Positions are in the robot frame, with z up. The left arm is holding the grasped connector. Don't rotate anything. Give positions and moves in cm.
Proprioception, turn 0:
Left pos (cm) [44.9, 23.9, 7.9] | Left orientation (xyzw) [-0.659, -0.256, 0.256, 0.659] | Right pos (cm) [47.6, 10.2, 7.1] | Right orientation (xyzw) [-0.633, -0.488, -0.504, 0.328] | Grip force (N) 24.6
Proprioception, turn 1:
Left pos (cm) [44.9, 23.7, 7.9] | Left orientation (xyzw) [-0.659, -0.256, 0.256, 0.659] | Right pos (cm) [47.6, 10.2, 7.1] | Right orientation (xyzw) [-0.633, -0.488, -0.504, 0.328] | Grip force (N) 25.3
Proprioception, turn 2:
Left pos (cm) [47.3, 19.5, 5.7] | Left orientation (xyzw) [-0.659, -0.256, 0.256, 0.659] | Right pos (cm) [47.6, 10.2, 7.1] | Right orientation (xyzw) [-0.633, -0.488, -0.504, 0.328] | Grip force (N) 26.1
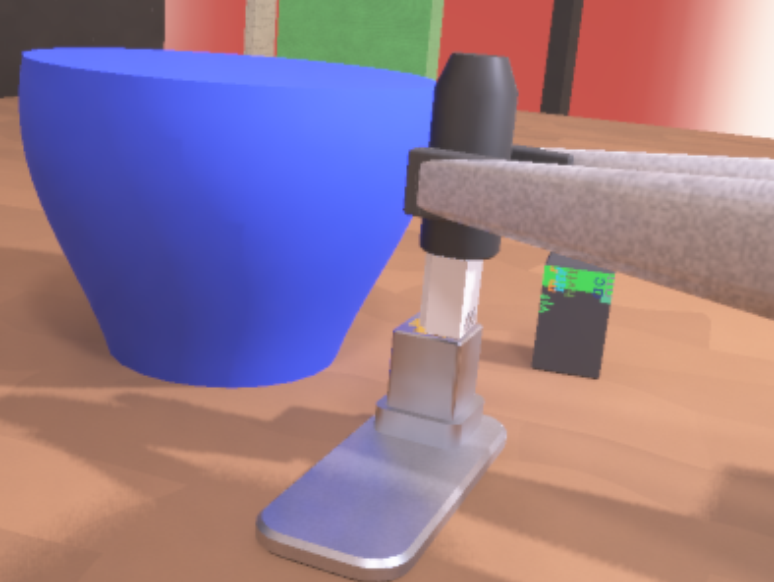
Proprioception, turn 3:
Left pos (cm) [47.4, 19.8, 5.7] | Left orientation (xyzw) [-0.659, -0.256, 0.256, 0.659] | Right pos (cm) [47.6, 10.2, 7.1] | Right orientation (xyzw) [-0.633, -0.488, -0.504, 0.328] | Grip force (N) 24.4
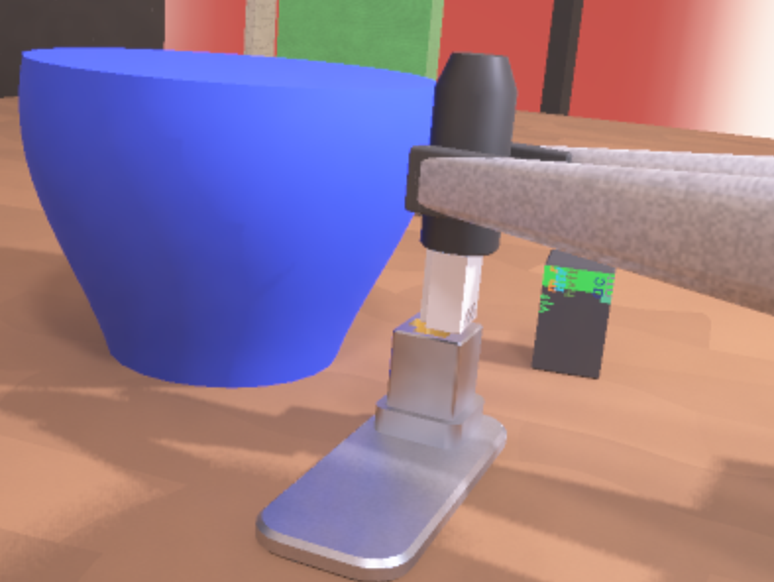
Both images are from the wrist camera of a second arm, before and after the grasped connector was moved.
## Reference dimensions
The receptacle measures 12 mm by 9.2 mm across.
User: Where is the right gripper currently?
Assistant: [47.6, 10.2, 7.1]
